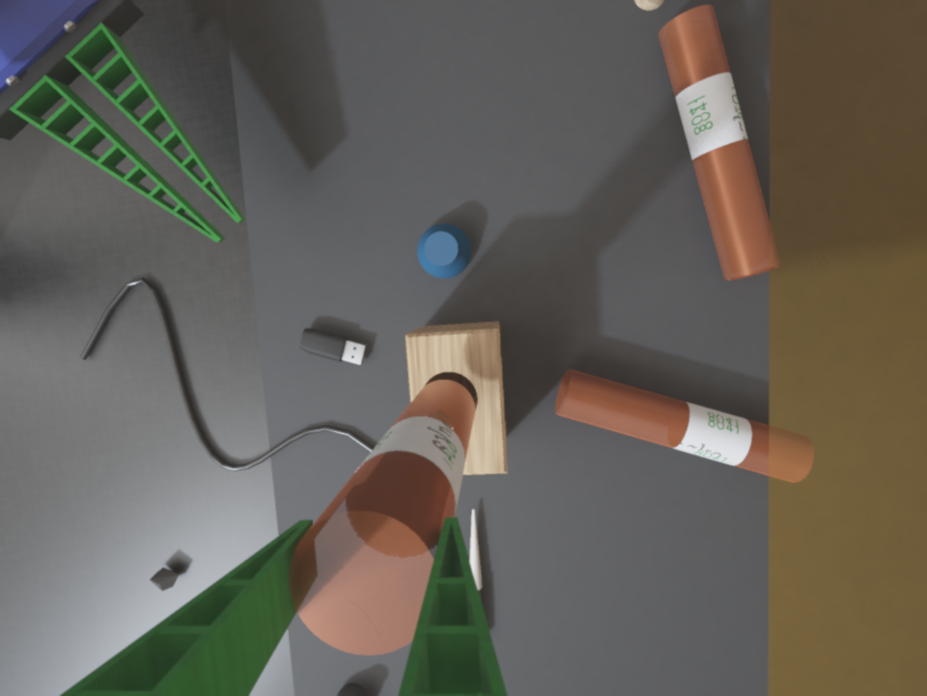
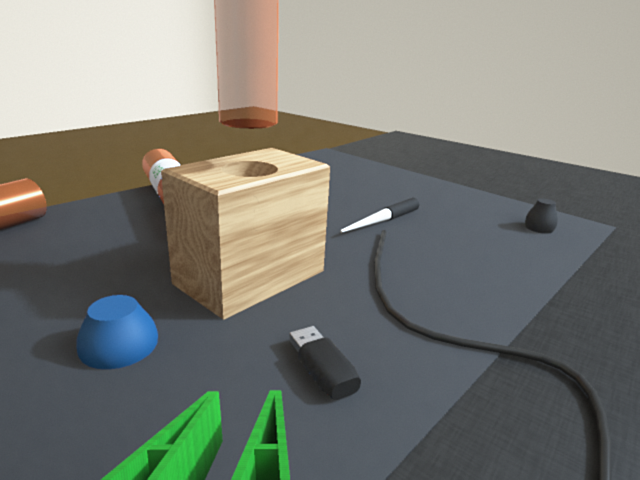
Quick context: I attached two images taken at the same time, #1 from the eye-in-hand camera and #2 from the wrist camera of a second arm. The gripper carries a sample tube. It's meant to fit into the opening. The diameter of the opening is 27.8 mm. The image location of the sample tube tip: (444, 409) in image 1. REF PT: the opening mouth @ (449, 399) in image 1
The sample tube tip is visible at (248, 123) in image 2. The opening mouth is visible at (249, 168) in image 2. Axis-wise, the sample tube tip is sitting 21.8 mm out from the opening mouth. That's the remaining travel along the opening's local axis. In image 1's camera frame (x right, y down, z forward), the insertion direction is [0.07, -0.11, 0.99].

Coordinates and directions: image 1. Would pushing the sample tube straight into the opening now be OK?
Yes. It's lined up and straight, so guide it straight in.
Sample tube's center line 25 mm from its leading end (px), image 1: (437, 423)
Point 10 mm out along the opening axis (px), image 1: (447, 404)
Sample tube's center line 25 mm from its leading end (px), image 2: (247, 66)
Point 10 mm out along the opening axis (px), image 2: (249, 148)
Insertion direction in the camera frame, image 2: [-0.05, 0.90, 0.42]
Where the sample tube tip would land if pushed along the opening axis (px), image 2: (249, 168)
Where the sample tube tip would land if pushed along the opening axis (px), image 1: (449, 399)
